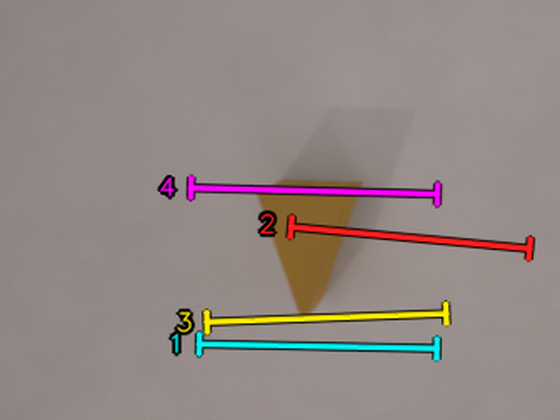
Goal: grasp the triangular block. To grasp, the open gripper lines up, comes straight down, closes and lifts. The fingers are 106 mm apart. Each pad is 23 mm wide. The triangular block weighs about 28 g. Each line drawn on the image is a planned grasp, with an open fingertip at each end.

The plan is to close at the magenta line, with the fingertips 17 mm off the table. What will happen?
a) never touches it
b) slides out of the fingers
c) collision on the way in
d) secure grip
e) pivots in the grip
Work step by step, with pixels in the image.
Open fingertips: (190, 187) and (437, 194)
Way in: clear.
The fingers overlap it by 13 mm from their tips.
Width at the pads: 36 mm
Once gripped, the pads press on it head-on.
Weight: about 28 g
Center of mass: (312, 229), 15 mm horizontally from the middle of where it's gripped
The pads can hold that.
Answer: d
